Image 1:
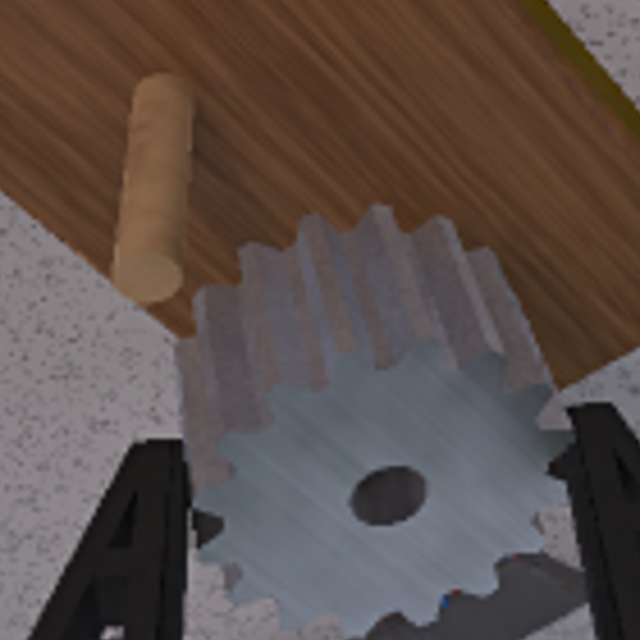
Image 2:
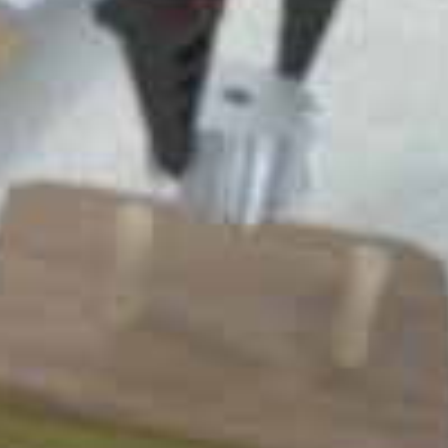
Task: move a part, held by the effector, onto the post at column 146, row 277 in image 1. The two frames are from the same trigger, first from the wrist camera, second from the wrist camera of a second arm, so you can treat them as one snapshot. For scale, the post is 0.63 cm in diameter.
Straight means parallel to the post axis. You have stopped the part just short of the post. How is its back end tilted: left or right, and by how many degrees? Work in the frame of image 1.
Right, 8°
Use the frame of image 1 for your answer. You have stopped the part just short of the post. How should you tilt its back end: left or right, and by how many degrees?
Left, 8°
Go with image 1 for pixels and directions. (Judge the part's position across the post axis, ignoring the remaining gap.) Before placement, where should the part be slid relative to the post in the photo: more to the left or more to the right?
It should be slid more to the left.
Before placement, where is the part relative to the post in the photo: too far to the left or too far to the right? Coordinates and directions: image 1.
It's too far to the right.
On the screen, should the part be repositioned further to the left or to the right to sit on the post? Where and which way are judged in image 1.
It should be repositioned further to the left.
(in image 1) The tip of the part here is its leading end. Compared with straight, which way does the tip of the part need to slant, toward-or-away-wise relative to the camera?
Toward the camera
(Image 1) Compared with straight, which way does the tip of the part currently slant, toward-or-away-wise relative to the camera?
Away from the camera
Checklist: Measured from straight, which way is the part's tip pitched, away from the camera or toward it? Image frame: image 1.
The tip is pitched 6° away from the camera.
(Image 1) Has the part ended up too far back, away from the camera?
Yes
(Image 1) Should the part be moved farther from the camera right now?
No
